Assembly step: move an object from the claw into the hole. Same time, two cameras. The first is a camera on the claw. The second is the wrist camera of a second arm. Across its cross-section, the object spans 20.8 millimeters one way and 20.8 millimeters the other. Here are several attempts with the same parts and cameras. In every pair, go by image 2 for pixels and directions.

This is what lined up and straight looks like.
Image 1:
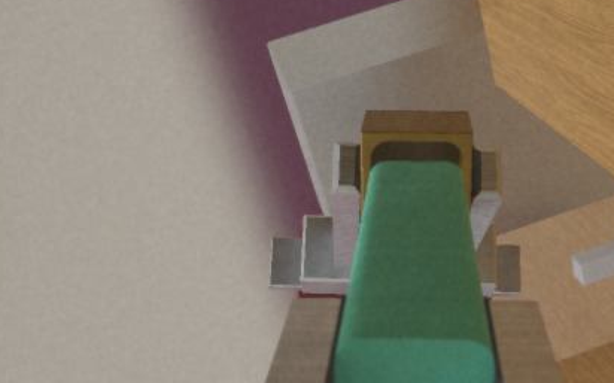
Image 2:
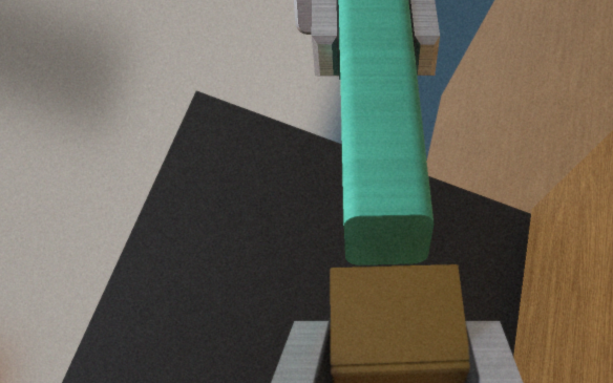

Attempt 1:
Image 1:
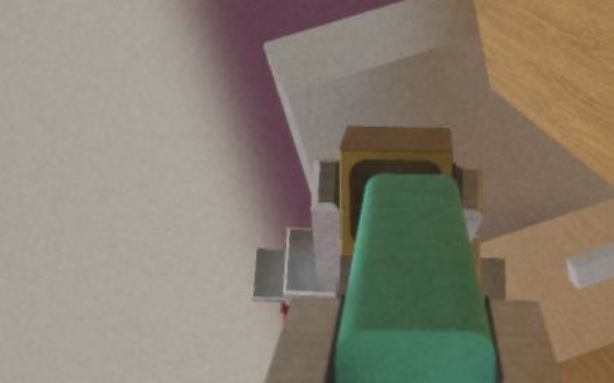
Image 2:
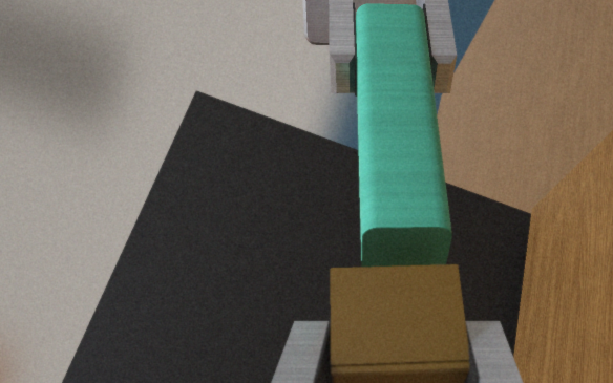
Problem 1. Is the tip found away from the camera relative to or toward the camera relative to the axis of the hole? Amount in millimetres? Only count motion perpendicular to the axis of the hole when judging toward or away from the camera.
Away, 1 mm
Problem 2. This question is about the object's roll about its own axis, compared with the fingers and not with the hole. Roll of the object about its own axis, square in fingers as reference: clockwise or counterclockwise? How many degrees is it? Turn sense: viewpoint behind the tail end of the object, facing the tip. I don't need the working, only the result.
0°
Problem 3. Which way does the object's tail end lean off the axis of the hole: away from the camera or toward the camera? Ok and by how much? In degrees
Away, 3°
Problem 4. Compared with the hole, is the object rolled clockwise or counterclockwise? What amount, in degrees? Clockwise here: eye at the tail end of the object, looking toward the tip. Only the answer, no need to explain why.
Counterclockwise, 1°
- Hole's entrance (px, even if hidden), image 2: (391, 296)
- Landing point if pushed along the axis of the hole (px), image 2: (408, 297)

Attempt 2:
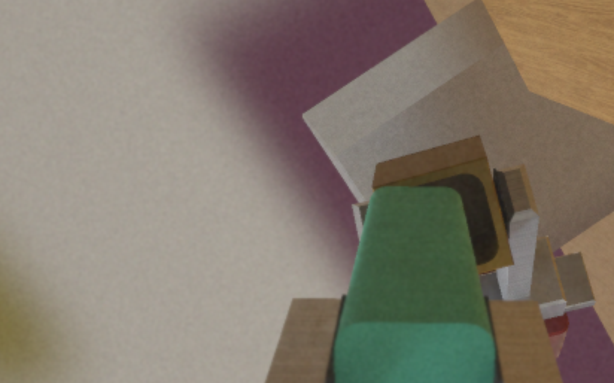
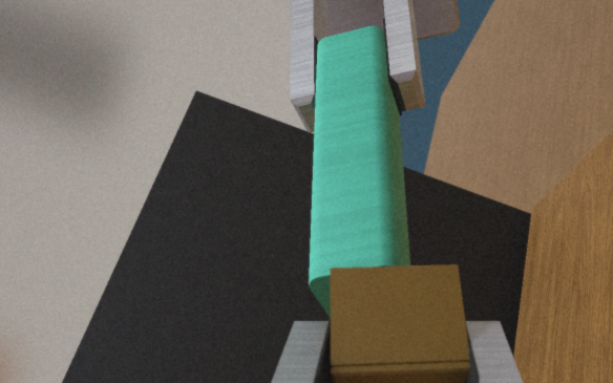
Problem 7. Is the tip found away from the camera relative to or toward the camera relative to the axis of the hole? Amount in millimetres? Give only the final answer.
Away, 1 mm
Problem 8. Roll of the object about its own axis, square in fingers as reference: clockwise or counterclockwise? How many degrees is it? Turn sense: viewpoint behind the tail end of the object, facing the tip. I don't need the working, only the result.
0°
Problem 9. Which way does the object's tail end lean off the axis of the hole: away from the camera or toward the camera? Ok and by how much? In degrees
Away, 3°
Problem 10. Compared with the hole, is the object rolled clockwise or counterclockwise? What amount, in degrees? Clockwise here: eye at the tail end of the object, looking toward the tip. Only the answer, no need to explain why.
Clockwise, 16°
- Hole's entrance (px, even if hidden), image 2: (391, 296)
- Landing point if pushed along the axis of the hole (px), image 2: (363, 299)

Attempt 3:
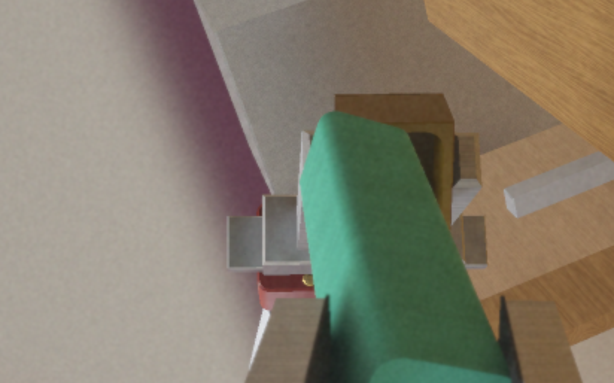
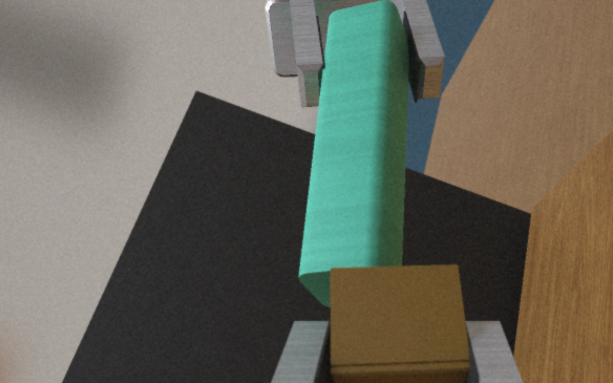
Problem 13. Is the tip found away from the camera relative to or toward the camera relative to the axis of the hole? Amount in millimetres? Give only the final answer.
Away, 6 mm
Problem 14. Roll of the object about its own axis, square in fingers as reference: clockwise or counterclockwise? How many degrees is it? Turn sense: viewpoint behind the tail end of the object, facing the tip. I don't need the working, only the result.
Clockwise, 20°
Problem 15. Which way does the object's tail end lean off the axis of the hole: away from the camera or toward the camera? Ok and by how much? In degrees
Toward, 5°
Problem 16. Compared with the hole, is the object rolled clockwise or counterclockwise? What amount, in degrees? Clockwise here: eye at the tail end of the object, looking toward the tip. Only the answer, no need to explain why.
Clockwise, 19°
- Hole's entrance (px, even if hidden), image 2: (391, 296)
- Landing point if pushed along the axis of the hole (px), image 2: (351, 310)
